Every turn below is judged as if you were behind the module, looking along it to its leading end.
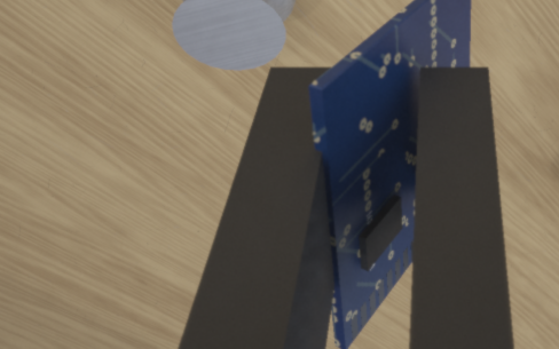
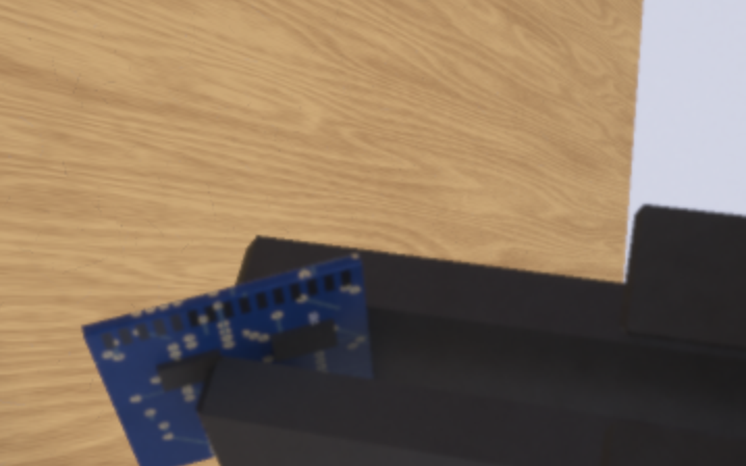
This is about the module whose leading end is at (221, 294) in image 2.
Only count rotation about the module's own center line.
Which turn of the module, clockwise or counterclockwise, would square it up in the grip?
Counterclockwise
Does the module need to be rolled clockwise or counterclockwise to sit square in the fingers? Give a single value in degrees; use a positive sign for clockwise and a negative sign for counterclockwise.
-28
